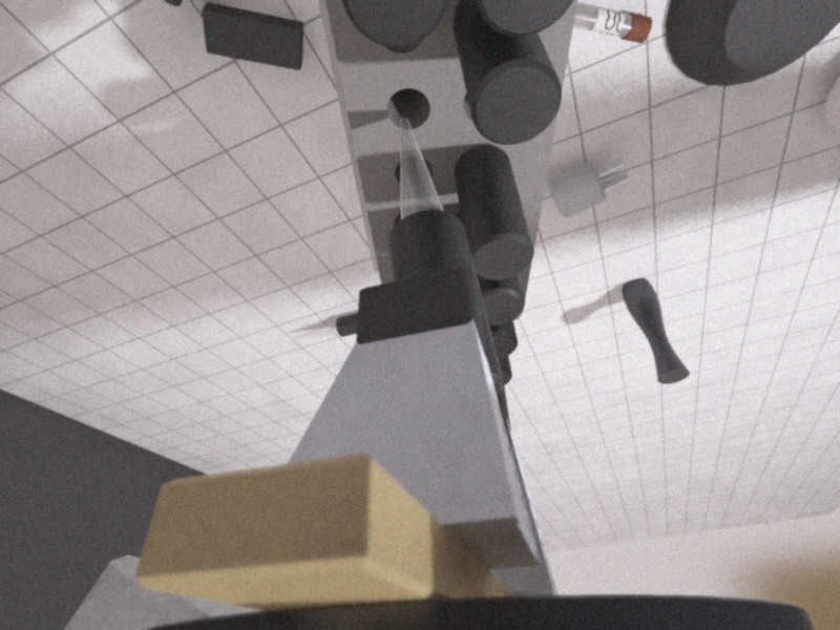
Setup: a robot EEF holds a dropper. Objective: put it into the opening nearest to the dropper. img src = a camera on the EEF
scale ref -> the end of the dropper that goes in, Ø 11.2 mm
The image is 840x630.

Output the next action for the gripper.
Tilt the dropper's tail end 5 degrees left and 4 degrees to the near side, pivoting on its leading end. Move the dropper 0.001 m right and 0.001 m to the near side. Then guide it straight in.
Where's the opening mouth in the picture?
(408, 109)
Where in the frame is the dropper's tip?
(404, 121)
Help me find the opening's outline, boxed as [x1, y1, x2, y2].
[386, 88, 430, 129]
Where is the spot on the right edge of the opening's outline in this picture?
(430, 108)
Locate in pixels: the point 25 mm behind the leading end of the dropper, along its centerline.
(416, 184)
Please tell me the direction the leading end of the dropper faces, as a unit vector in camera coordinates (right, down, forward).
[-0.14, -0.83, 0.54]
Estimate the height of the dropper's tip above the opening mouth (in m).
0.004
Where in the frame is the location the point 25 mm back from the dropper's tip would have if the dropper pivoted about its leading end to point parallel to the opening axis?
(407, 178)
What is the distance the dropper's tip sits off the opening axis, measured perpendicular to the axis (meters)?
0.002
